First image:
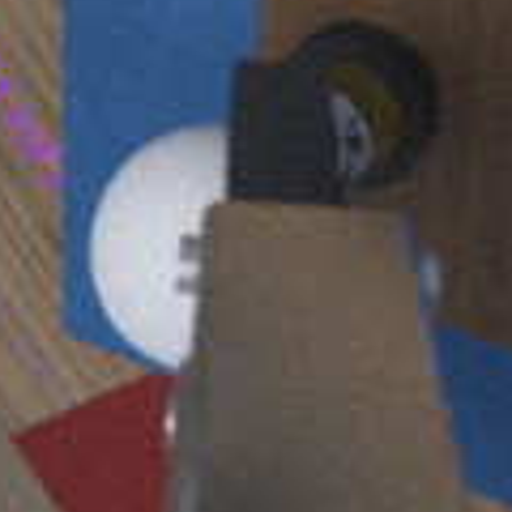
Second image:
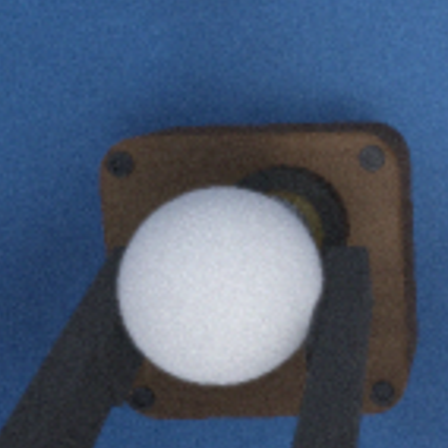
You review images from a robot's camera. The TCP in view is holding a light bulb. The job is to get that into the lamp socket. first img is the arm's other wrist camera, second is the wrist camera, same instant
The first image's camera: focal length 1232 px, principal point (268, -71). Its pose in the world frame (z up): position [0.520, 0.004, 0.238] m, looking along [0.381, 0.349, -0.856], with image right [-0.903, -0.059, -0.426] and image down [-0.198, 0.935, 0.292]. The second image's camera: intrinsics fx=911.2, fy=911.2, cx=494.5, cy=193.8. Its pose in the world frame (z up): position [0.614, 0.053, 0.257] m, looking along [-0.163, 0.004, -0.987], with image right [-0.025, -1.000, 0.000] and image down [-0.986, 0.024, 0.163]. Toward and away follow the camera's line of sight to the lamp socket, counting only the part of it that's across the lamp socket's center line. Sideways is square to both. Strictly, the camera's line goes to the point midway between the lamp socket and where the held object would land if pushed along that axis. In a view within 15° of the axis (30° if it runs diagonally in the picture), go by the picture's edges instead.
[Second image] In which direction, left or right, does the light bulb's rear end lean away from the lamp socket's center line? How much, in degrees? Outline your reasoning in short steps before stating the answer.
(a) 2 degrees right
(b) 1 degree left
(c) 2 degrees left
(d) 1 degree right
Leading end at (270, 237)
50 mm back along its center line: (198, 310)
If it were straight, that would be at (184, 311)
The difference has a component of 13.9 px right
At about 7.05 px/mm, that's 13.9 / 7.05 = 2.0 mm
Its rear end leans asin(2.0 / 50) = 2° that way, so its leading end points left
Final answer: a
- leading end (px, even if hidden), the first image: (321, 133)
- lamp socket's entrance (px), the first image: (346, 114)
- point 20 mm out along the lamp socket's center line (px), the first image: (295, 172)
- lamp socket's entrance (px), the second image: (279, 233)
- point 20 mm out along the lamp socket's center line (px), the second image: (253, 256)
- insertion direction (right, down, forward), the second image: [0.00, -0.16, 0.99]
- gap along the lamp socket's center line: 8.2 mm
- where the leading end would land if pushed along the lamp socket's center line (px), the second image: (280, 228)
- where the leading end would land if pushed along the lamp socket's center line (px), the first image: (341, 111)
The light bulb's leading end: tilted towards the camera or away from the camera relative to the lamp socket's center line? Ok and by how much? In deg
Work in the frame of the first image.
away, 2 degrees
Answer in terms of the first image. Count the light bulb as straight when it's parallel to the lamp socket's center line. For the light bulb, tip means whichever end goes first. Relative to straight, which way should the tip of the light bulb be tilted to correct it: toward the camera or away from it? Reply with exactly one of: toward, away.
toward
